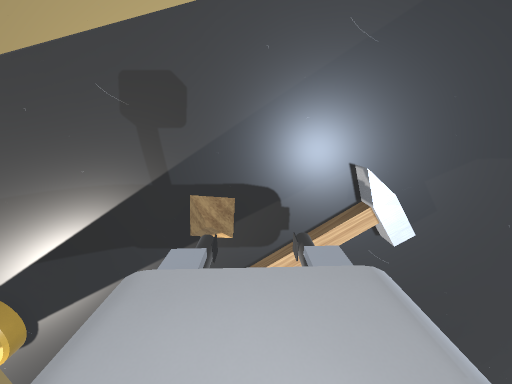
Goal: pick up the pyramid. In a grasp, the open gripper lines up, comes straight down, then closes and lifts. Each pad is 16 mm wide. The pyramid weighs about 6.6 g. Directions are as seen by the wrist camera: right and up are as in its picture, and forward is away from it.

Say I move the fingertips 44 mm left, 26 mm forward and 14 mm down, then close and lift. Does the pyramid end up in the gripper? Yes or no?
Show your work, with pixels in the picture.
Open fingertips: [175, 250] and [240, 249]
Their height above the table: 16 mm
Way in: clear.
Between the pads: nothing. They close 12 mm short of it.
Answer: No

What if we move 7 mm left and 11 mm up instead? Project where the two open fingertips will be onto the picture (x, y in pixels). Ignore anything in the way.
[208, 229] and [283, 227]

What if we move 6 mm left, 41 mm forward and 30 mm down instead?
[219, 262] and [279, 261]
